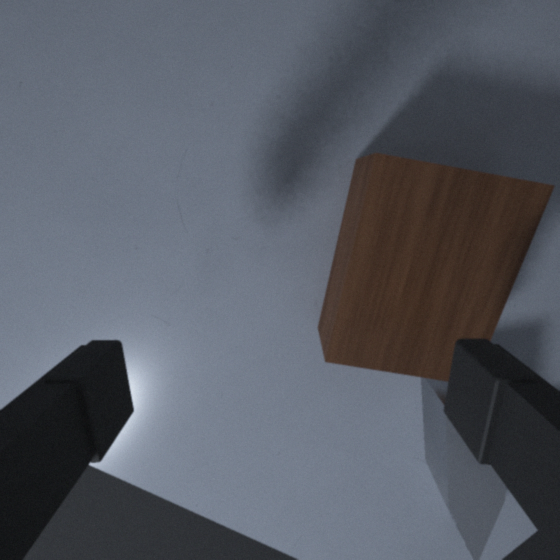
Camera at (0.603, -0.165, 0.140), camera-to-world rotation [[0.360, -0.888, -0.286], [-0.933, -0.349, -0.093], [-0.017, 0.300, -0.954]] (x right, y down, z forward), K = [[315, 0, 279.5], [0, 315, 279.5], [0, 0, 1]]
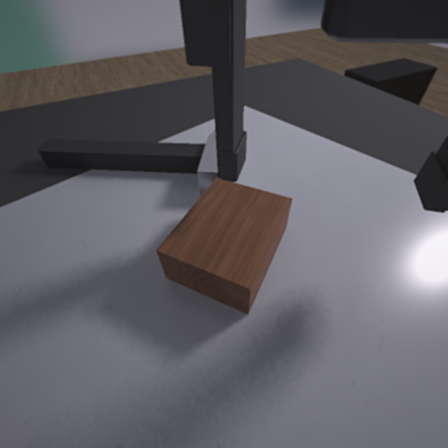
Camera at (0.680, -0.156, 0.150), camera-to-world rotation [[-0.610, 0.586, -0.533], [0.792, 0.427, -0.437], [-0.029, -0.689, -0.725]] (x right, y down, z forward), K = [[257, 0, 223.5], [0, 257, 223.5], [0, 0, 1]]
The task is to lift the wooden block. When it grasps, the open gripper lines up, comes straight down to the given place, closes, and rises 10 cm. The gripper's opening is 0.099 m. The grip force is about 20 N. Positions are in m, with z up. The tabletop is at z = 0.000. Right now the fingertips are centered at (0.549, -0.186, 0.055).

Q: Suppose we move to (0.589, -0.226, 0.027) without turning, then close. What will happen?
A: It's held firmly, and lifts cleanly.

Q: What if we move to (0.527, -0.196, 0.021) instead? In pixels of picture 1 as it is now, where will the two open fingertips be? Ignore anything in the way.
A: (175, 376) and (403, 376)

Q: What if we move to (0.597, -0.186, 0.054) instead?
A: (171, 233) and (537, 229)

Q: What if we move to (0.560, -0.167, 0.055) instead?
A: (76, 325) and (412, 323)

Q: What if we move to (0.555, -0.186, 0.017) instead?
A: (175, 311) and (410, 310)

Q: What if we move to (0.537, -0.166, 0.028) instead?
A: (106, 344) and (354, 343)

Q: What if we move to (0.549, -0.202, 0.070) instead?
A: (161, 427) and (528, 428)

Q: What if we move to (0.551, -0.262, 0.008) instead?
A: (332, 365) and (544, 364)
